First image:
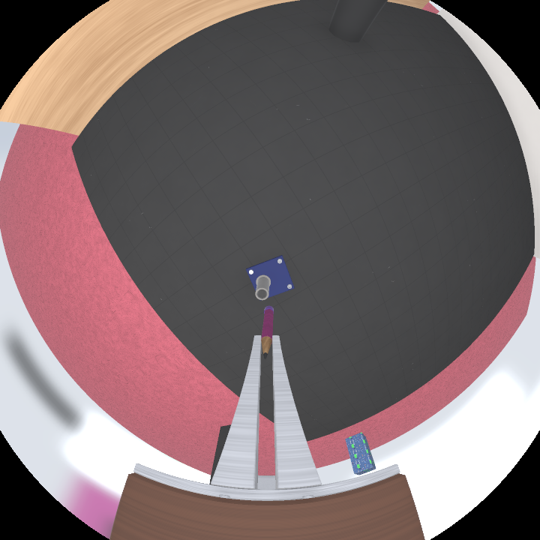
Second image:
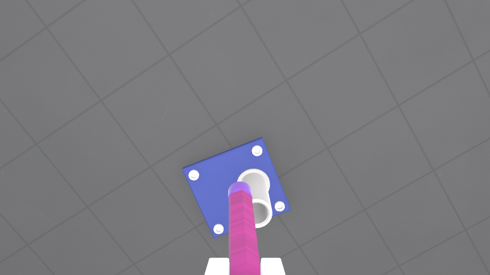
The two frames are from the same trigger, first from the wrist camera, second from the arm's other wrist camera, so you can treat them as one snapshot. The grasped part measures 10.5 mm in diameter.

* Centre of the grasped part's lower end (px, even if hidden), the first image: (269, 309)
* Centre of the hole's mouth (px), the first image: (262, 294)
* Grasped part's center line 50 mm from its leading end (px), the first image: (267, 332)
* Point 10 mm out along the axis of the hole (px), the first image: (261, 298)
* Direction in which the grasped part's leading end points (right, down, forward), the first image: [0.03, -0.22, 0.98]
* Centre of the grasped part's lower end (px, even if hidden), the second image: (239, 191)
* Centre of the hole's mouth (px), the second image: (256, 214)
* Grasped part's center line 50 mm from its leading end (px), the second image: (243, 262)
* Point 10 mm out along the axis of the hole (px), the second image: (257, 223)
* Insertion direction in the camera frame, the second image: [-0.02, -0.24, 0.97]
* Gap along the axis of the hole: 8.2 mm
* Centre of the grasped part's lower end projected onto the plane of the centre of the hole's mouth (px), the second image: (239, 184)
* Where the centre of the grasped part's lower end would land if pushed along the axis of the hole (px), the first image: (269, 306)
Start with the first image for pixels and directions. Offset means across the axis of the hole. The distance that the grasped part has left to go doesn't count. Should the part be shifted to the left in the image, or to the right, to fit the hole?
It should be shifted to the left.
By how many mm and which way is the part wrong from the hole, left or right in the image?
9.0 mm right
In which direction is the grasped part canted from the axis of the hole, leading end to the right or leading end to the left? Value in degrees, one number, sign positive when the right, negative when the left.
2
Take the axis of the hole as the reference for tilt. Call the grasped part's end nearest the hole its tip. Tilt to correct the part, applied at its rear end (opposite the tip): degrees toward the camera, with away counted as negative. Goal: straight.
-4°
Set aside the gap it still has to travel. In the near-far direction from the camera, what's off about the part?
It's too far from the camera.
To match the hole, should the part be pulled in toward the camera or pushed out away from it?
Pulled in
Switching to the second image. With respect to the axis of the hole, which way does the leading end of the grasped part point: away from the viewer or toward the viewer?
Toward
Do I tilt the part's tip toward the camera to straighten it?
No.
